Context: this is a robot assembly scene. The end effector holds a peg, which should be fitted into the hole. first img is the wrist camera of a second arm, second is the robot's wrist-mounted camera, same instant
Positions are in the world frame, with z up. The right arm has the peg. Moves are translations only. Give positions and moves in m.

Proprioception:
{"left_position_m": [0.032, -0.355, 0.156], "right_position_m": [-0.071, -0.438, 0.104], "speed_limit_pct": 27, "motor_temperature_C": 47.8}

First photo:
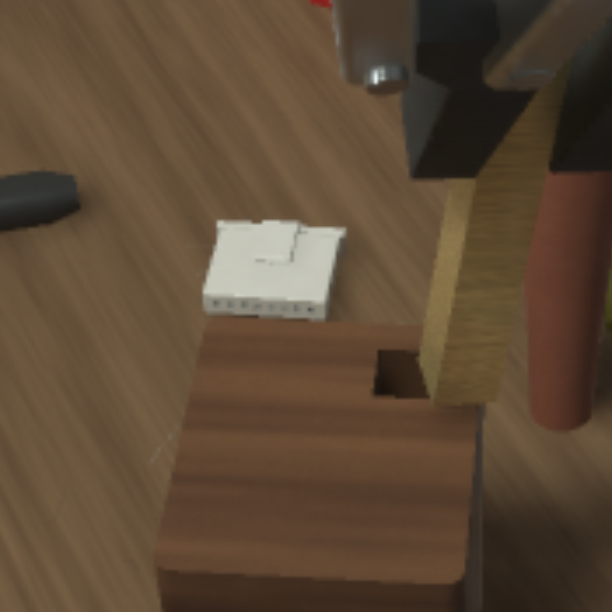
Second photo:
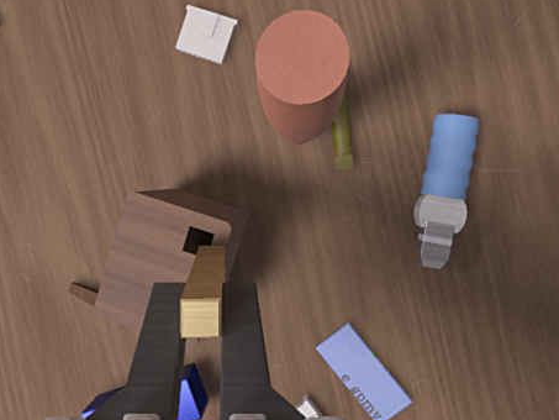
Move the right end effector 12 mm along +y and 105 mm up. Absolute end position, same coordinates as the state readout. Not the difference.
[-0.071, -0.426, 0.209]
